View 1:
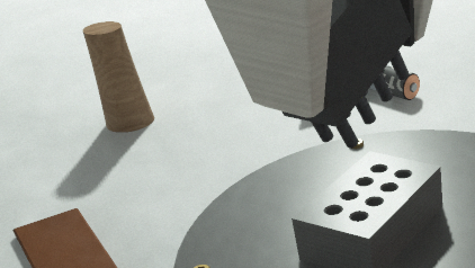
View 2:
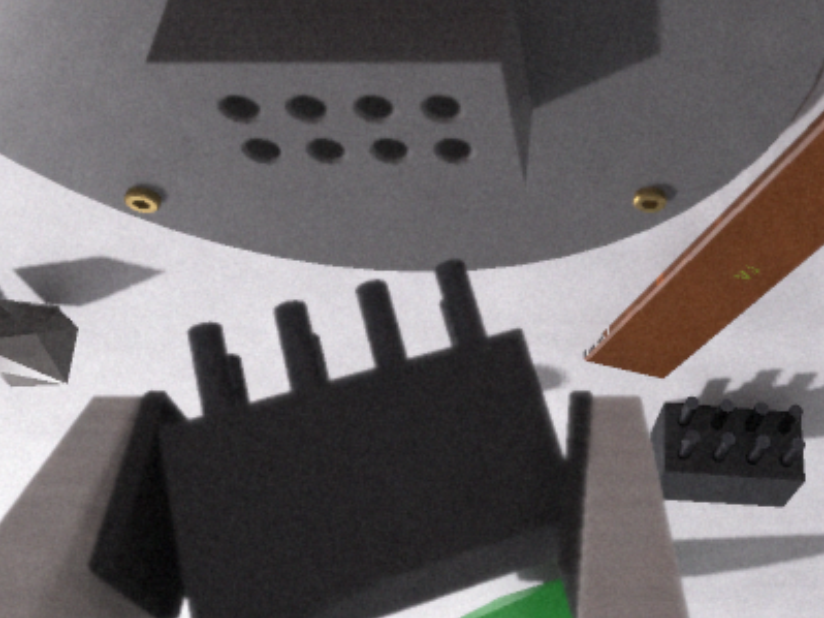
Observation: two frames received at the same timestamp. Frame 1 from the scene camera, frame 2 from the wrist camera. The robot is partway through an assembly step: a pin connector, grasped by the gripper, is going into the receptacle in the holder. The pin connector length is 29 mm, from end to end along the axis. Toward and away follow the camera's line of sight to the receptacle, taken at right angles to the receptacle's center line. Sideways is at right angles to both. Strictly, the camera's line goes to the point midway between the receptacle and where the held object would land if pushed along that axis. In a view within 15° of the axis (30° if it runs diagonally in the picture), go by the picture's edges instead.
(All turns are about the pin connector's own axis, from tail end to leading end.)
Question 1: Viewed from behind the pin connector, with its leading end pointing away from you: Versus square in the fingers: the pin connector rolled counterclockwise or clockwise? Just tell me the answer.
Clockwise

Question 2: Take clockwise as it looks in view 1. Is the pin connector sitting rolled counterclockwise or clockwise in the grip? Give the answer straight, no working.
Clockwise

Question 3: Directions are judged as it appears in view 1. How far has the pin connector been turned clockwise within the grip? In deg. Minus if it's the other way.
8

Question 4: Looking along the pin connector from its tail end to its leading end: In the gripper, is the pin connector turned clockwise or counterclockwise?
Clockwise
